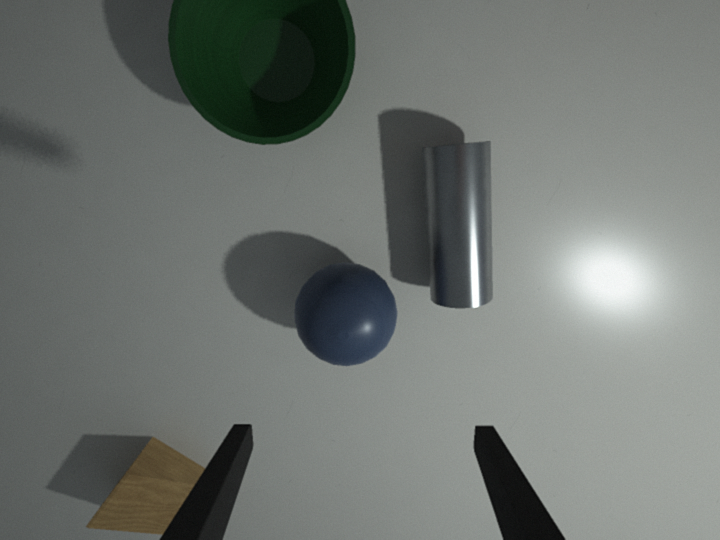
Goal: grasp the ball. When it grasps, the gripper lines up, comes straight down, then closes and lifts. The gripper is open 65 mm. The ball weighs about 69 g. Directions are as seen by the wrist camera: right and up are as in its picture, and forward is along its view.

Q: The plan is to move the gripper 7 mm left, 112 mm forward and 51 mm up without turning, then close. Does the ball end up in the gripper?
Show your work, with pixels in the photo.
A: Open fingertips: [290, 265] and [407, 266]
Their height above the table: 37 mm
Way in: clear.
The fingers overlap it by 6 mm from their tips.
They meet a corner or a slope.
That's too steep for friction to hold.
Answer: No
